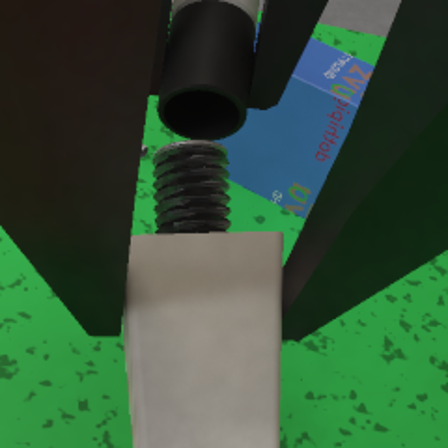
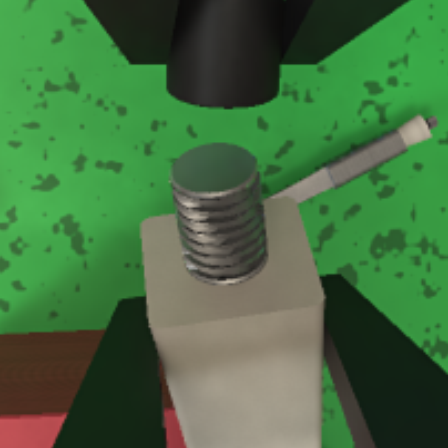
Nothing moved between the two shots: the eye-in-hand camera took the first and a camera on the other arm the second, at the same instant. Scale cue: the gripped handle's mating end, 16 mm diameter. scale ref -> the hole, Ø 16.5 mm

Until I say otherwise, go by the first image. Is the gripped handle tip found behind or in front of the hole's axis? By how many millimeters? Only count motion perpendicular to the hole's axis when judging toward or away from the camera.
in front, 4.1 mm
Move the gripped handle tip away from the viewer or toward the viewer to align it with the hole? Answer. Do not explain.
away
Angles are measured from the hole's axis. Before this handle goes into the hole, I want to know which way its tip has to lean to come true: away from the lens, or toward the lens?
Away from the lens
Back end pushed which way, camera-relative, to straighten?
Toward the camera.
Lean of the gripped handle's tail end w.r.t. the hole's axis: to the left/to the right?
right
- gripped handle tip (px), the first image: [190, 152]
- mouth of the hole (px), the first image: [201, 115]
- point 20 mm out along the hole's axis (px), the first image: [190, 196]
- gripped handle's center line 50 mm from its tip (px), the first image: [199, 395]
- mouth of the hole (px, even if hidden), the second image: [222, 91]
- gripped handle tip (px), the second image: [213, 167]
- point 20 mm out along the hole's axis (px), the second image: [217, 198]
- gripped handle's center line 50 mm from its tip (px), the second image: [241, 366]
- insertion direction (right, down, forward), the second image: [0.00, -0.93, -0.36]
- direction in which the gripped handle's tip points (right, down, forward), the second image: [-0.17, -0.81, -0.56]
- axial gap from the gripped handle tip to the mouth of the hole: 12.4 mm
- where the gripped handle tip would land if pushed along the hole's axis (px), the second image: [216, 98]
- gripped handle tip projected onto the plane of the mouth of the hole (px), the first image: [196, 102]
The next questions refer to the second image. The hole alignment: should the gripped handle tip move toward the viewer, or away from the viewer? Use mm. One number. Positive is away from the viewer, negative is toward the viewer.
+4.1
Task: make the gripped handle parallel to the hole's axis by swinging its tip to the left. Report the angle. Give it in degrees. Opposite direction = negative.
-8.4
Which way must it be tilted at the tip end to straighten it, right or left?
right
